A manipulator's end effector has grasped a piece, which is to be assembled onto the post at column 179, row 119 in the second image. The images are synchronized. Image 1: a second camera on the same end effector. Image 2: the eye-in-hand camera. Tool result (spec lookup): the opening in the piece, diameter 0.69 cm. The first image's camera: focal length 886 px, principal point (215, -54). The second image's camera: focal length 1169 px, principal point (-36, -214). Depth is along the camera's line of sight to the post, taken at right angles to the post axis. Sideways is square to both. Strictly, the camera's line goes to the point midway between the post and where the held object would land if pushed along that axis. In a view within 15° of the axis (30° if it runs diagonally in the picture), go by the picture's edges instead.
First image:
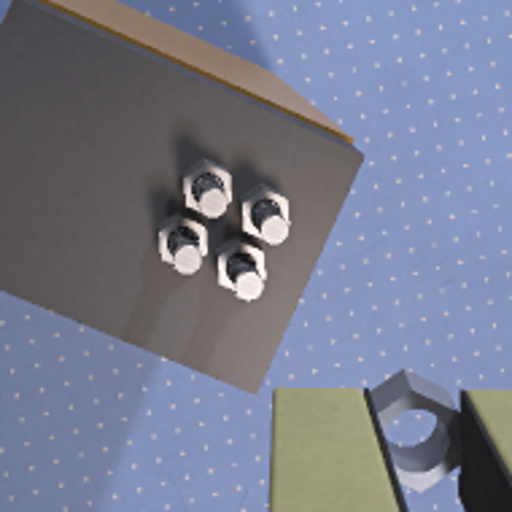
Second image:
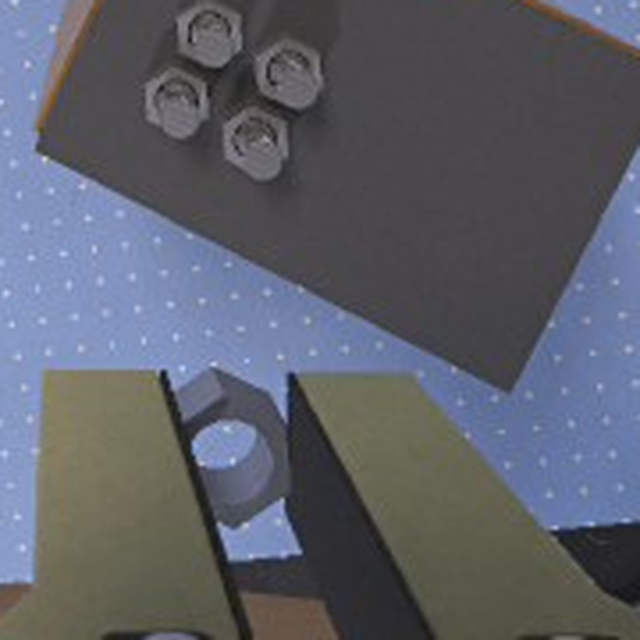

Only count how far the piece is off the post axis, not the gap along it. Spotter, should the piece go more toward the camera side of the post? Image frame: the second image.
Yes
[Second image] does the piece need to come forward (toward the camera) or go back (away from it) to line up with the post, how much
forward, 4.0 mm
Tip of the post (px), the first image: (274, 230)
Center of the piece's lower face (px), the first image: (406, 415)
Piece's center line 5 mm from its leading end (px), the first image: (416, 440)
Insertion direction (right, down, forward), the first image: [-0.12, -0.01, 0.99]
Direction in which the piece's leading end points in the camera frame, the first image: [0.01, -0.01, 1.00]
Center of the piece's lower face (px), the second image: (216, 427)
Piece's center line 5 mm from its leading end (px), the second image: (229, 462)
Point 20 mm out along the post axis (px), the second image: (187, 162)
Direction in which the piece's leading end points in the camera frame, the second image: [0.01, -0.01, 1.00]
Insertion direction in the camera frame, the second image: [0.13, -0.01, 0.99]
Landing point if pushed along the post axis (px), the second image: (175, 147)
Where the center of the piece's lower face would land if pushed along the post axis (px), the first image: (277, 209)
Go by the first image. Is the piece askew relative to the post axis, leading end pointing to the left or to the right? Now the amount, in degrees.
Right, 6°
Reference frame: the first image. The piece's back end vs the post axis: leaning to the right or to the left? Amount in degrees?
Left, 6°
